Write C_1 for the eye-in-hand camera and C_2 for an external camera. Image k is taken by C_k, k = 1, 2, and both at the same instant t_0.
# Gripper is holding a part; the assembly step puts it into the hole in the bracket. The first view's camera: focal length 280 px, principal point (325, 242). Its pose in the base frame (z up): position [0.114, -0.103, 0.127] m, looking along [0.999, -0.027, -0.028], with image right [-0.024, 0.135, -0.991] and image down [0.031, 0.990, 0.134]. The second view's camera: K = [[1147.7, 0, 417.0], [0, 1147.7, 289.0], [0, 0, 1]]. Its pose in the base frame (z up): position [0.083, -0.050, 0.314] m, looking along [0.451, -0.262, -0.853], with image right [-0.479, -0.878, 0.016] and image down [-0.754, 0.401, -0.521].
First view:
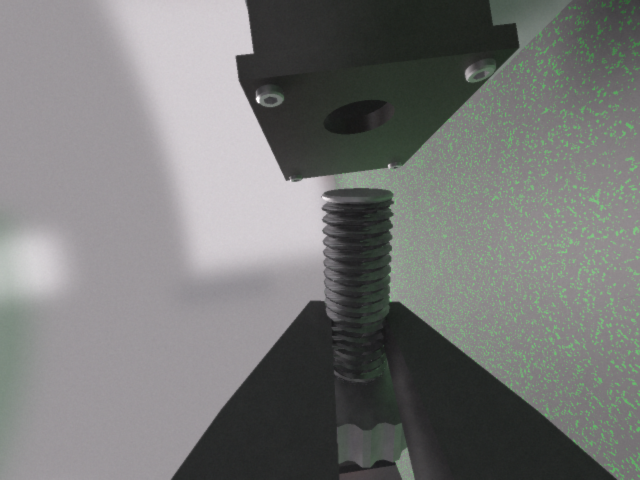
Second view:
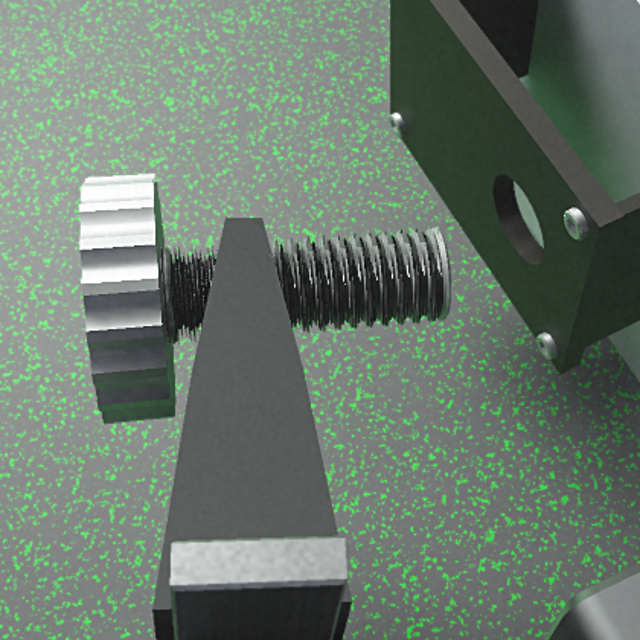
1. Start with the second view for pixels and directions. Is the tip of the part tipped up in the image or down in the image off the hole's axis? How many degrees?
Down, 19°

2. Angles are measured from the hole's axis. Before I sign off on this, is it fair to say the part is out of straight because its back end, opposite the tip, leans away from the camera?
Yes

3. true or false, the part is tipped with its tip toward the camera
true

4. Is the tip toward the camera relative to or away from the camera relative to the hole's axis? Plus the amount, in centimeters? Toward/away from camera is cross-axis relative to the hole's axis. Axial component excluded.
Toward, 0.7 cm

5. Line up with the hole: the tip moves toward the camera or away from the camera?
Away

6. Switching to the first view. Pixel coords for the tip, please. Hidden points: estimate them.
(357, 192)

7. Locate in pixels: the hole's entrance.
(358, 119)

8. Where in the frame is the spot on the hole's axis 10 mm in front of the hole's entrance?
(363, 152)

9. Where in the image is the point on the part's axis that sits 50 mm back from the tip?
(356, 347)

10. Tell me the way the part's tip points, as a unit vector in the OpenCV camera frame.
[-0.03, -0.95, -0.30]

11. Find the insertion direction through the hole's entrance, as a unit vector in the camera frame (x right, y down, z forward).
[-0.14, -0.99, 0.02]

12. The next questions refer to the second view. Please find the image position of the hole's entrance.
(517, 219)

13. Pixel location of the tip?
(441, 273)

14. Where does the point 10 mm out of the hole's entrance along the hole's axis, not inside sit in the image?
(477, 237)

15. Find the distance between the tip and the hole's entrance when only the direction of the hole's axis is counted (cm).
2.3 cm

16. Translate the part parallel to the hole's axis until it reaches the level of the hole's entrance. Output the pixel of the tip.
(536, 231)

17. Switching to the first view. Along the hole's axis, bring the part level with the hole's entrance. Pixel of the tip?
(345, 109)

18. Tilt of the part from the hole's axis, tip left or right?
Right
